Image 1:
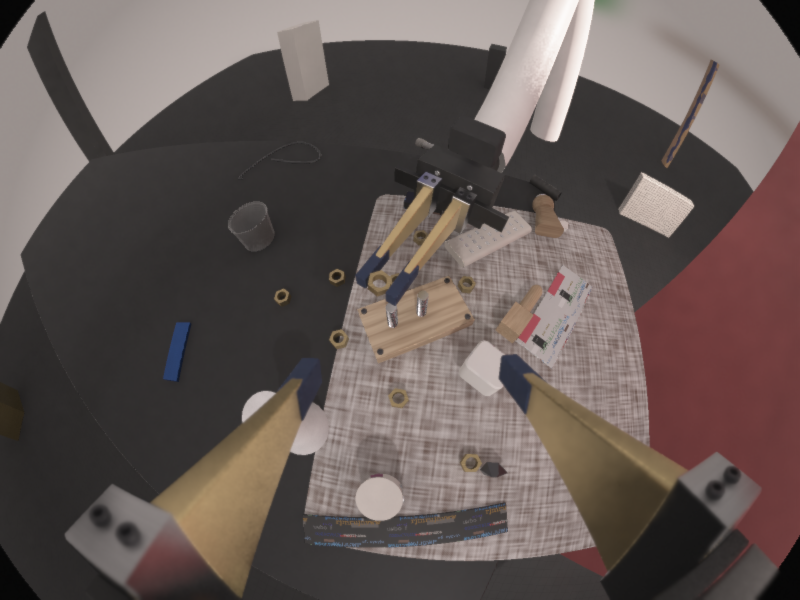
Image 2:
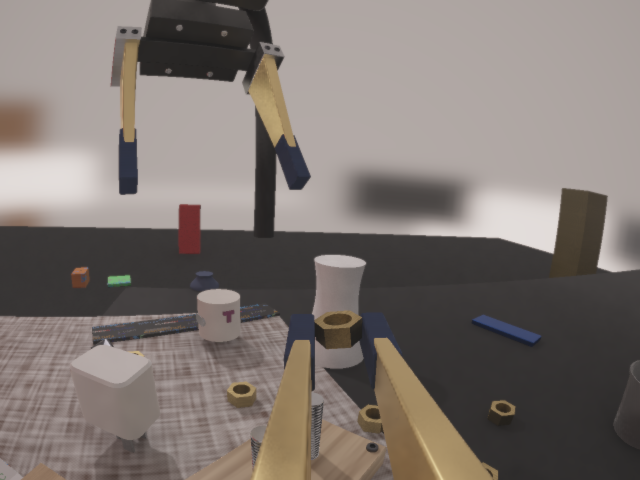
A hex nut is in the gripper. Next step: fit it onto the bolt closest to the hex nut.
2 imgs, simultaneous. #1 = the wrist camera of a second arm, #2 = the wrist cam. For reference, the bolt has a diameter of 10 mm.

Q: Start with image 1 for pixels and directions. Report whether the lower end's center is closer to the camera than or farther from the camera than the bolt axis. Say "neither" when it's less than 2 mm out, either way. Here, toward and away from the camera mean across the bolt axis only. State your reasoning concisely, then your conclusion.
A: Image 1: lower end at (379, 286), bolt at (391, 307)
Image 2: lower end at (339, 339), bolt at (312, 398)
Let g be the gap along the axis, d the offset away from image 1's camera, and s the offset to the right in image 1
s ≈ -7.6 mm
In image 1 it looks 17.0 mm out along the axis: 0.46 g + 0.89 d + 0.03 s = 17.0
In image 2 it looks 23.8 mm out along the axis: 0.8 g - 0.44 d - 0.4 s = 23.8
Solving: g = 28.5 mm, d = 4.6 mm
=> Farther

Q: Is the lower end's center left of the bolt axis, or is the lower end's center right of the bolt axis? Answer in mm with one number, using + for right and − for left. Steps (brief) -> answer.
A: Lower end at (379, 286), bolt at (391, 307)
Gap along the axis ≈ 28.4 mm
Pushed straight on, it lands at (381, 303)
Its miss has a component of 9.0 px left
Scale that way ≈ 1.18 px/mm
Offset = 9.0 / 1.18 = 7.6 mm
=> -7.6

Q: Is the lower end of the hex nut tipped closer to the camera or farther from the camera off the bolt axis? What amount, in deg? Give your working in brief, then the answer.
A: Lower end at (379, 286)
10 mm back along its center line: (379, 280)
If it were straight, that would be at (377, 278)
The difference has a component of 1.2 px closer to the camera
At about 1.14 px/mm, that's 1.2 / 1.14 = 1.1 mm
Its top leans asin(1.1 / 10) = 6° that way, so its lower end points farther from the camera
=> 6° farther

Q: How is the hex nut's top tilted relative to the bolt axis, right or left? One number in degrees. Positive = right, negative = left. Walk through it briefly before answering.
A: Lower end at (379, 286)
10 mm back along its center line: (379, 280)
If it were straight, that would be at (377, 278)
The difference has a component of 1.8 px right
At about 1.36 px/mm, that's 1.8 / 1.36 = 1.3 mm
Its top leans asin(1.3 / 10) = 7° that way, so its lower end points left
=> 7
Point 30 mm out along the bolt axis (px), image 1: (389, 288)
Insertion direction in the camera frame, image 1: [0.03, 0.49, 0.87]
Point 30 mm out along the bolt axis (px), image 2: (316, 335)
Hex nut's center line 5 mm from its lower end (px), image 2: (338, 327)
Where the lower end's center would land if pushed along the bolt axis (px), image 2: (333, 397)

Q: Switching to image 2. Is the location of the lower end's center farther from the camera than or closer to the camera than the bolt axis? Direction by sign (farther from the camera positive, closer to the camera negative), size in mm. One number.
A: 1.9

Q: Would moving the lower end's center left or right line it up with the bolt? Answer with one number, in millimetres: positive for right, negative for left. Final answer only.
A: -8.7

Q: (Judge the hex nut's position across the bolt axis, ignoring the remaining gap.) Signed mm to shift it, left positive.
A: 8.7 mm
